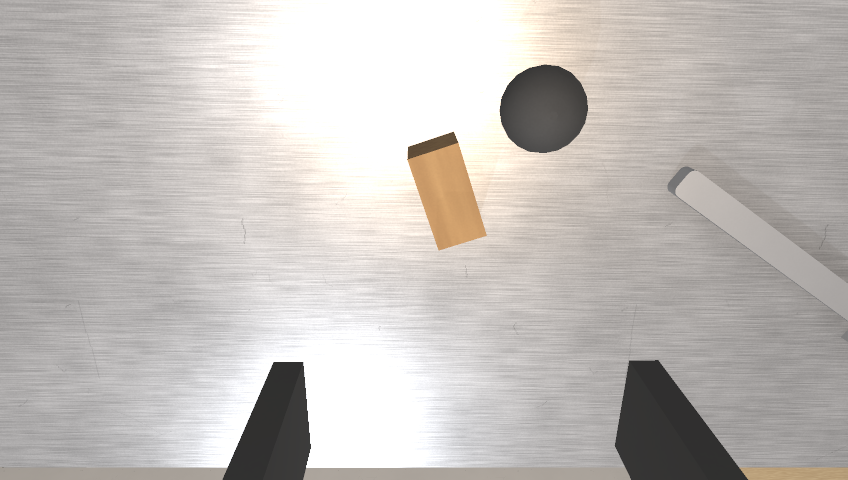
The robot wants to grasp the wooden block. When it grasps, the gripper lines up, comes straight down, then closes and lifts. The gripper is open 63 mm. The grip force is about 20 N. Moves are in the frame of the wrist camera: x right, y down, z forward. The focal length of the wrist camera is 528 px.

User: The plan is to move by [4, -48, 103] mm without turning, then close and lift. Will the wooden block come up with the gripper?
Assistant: No.
